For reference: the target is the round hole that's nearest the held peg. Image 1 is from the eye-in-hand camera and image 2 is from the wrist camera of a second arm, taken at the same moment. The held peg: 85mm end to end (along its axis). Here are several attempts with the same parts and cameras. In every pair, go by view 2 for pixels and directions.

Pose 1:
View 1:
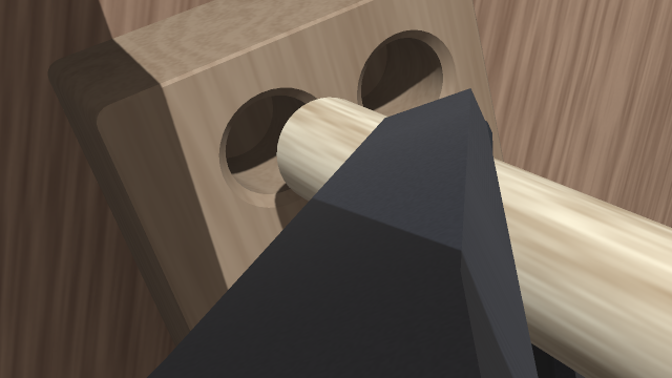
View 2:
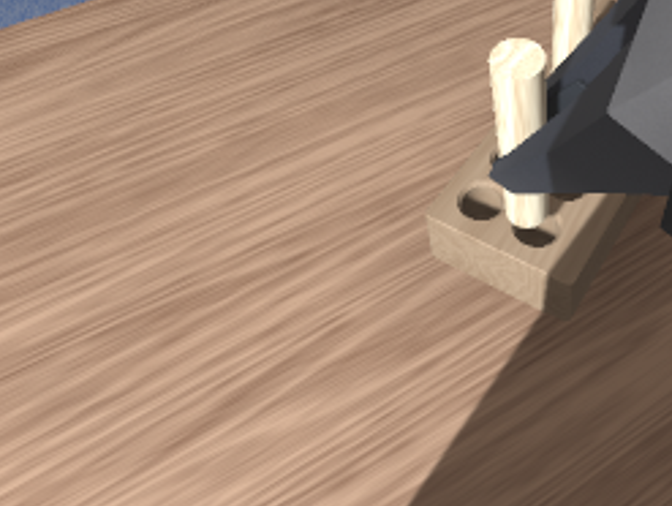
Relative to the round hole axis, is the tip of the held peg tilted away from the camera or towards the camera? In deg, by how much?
Away, 5°

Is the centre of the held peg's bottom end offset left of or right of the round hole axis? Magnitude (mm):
Left, 4.1 mm

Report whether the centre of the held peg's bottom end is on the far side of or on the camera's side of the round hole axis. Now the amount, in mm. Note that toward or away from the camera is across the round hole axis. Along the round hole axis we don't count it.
Far side, 1.2 mm

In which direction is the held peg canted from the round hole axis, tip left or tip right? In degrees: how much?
Right, 2°

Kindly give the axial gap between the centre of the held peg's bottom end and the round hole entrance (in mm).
9.0 mm

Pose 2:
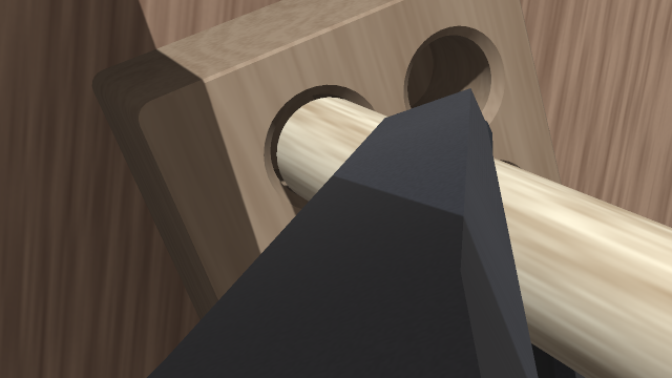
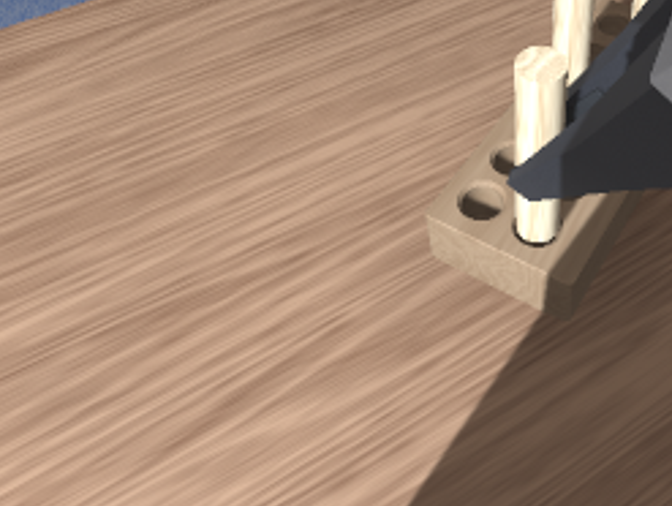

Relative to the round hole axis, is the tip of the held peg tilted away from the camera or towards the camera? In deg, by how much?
0°

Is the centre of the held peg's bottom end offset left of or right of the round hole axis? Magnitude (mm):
0.0 mm

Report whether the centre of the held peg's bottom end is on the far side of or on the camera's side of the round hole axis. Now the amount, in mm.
0.0 mm

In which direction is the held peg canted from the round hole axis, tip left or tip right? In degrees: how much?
0°

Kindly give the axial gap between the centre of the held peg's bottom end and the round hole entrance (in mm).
0.5 mm

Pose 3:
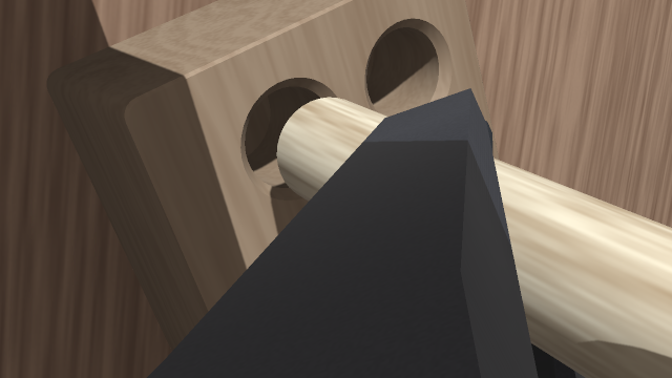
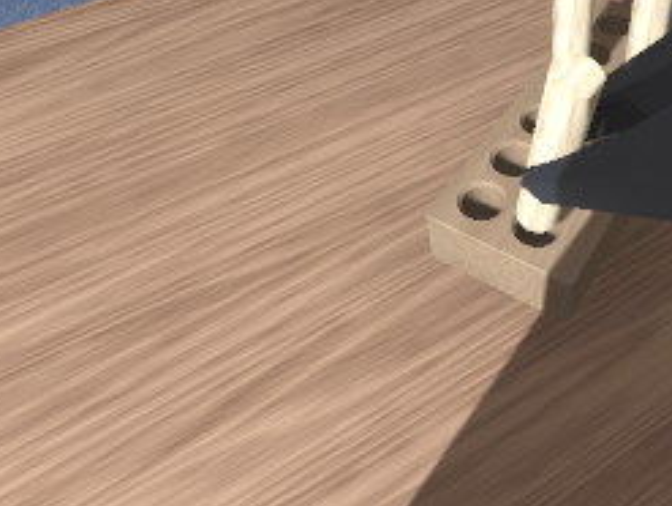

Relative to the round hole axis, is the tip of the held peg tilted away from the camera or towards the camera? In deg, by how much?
Away, 8°

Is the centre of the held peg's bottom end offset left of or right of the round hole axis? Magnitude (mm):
Left, 0.1 mm

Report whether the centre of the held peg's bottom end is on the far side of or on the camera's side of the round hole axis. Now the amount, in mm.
Far side, 0.1 mm

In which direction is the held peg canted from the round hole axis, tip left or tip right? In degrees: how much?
Left, 7°

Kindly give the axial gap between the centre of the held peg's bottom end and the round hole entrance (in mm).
8.3 mm

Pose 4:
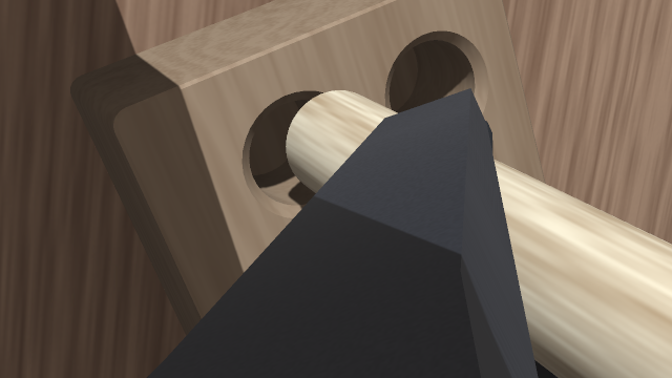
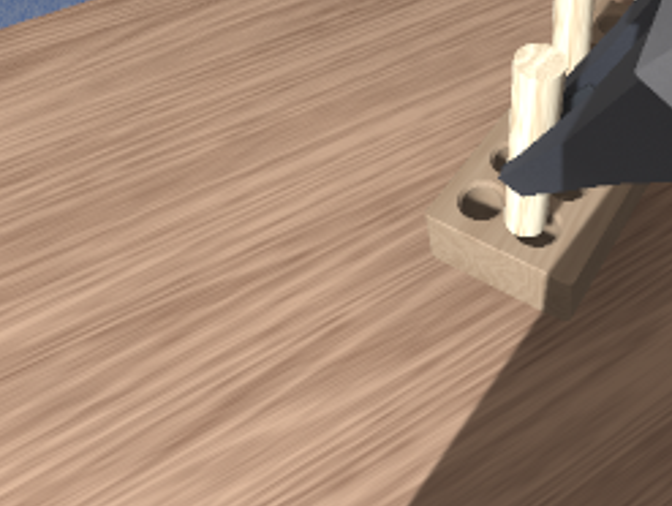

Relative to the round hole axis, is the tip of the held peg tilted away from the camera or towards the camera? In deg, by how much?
Away, 1°

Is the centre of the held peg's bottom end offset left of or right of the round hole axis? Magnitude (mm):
Left, 4.6 mm

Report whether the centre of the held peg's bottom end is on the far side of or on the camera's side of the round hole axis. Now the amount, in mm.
Far side, 2.5 mm

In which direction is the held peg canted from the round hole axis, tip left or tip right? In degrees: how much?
Left, 3°

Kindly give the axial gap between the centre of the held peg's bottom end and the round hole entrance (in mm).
0.6 mm

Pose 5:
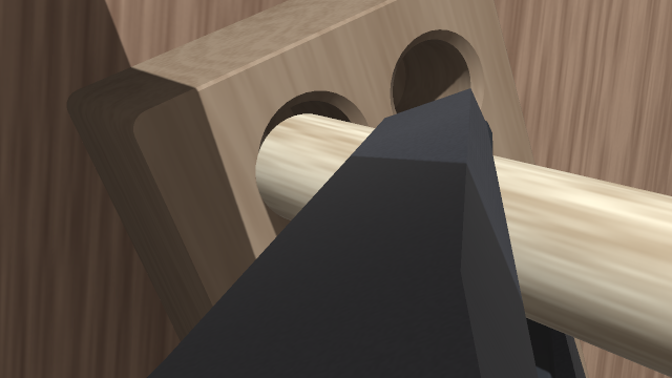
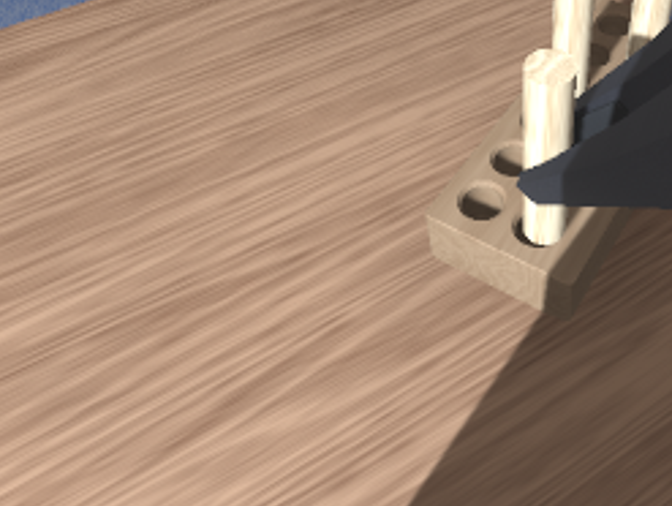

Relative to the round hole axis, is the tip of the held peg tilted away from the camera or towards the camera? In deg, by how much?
0°

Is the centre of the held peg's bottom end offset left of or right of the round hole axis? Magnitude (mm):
Right, 2.7 mm

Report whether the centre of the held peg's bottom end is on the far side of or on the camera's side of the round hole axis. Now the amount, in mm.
Camera's side, 0.8 mm

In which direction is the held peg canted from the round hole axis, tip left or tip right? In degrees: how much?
0°

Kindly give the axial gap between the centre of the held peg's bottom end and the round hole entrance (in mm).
0.1 mm
